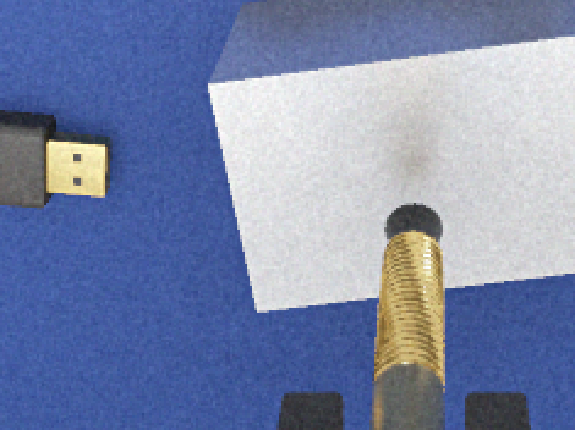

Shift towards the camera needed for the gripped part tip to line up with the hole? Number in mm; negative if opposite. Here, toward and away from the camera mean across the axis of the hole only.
-5
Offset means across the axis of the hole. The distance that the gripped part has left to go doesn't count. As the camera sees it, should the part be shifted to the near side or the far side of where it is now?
the far side
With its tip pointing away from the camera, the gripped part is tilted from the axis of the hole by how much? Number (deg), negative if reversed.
-0.6
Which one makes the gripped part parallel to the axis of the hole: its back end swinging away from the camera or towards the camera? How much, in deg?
0.6° towards
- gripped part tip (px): (413, 256)
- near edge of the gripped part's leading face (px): (412, 230)
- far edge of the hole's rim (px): (413, 254)
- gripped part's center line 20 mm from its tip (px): (410, 332)
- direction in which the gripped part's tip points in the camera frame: [0.02, -0.32, 0.95]
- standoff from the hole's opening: 16 mm
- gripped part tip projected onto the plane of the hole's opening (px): (412, 206)
